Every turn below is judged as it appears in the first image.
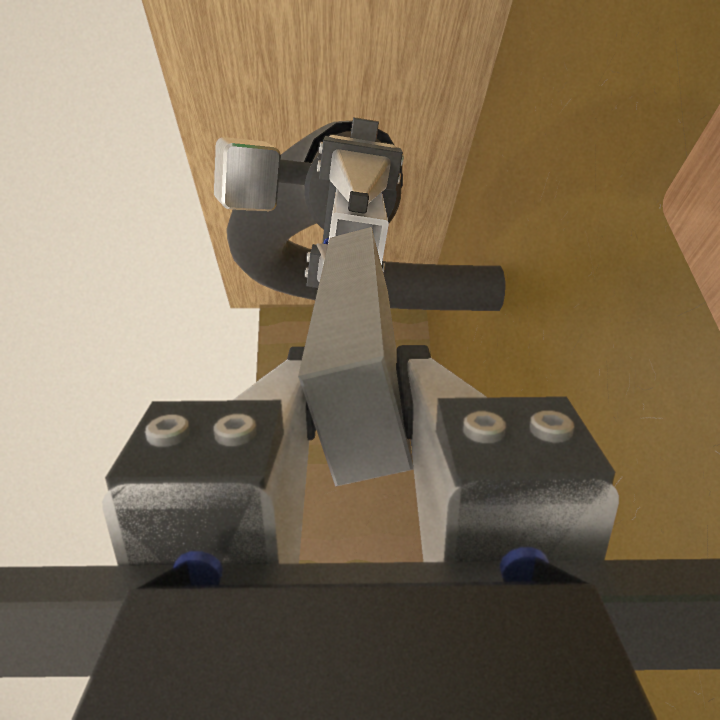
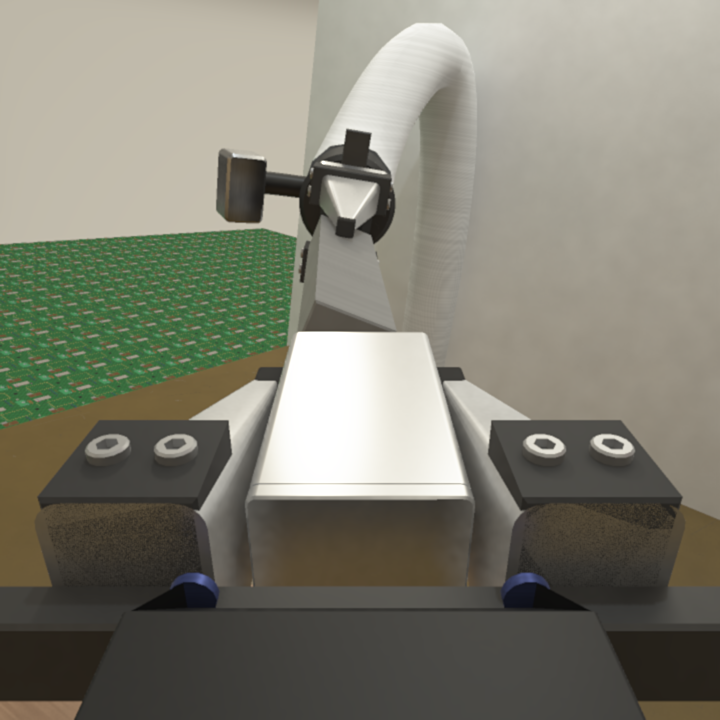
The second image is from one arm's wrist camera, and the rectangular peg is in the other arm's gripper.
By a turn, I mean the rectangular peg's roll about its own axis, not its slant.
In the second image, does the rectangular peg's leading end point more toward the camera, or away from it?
Toward
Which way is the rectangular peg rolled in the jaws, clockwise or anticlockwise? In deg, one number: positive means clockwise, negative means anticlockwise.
-14
